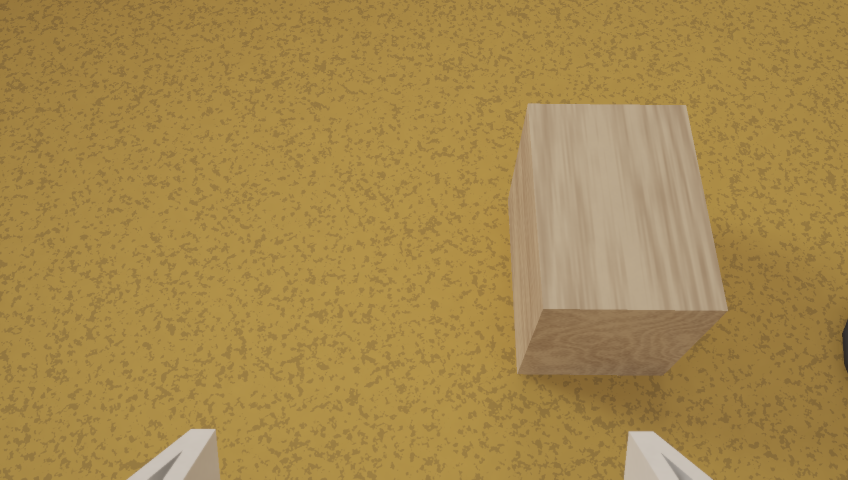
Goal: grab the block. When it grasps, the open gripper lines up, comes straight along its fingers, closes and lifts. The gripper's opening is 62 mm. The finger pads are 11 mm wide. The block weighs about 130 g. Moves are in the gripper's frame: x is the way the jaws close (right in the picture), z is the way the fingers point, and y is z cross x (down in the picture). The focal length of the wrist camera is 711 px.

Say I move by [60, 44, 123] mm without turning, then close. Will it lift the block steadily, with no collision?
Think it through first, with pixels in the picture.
Open fingertips: [508, 356] and [693, 357]
Their height above the table: 10 mm
Way in: clear.
The fingers overlap it by 10 mm from their tips.
Width at the pads: 50 mm
Once gripped, the pads press on it head-on.
Weight: about 130 g
Center of mass: [598, 245]
The pads can hold that.
Answer: Yes.

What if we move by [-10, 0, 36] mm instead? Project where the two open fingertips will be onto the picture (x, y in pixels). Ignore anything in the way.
[219, 353] and [528, 355]
